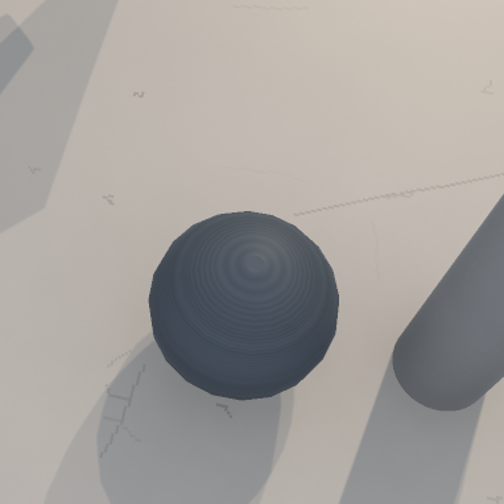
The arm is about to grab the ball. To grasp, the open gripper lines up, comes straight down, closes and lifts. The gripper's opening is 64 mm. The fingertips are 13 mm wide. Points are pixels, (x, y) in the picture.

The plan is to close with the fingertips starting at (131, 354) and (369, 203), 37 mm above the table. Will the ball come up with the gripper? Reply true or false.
false
